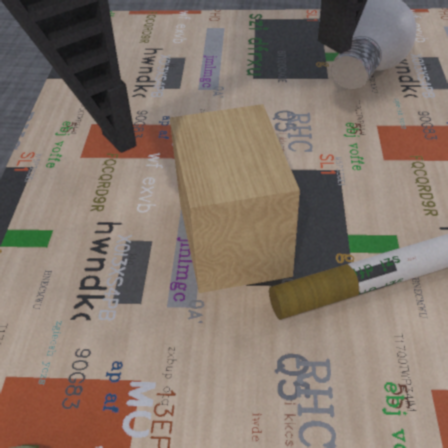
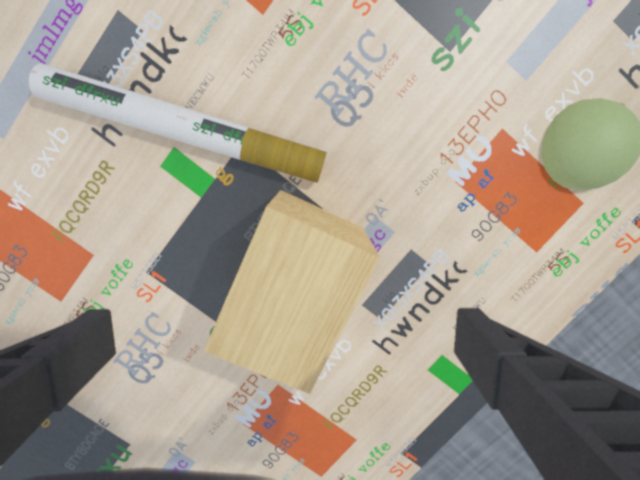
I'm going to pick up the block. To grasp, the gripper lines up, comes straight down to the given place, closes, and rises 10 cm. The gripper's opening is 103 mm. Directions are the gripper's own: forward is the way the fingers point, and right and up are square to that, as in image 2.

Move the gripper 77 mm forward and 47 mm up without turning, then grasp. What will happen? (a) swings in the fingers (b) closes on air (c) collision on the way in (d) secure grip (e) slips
b

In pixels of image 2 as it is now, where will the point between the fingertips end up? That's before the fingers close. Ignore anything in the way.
(295, 163)

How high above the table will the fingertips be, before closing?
22 mm
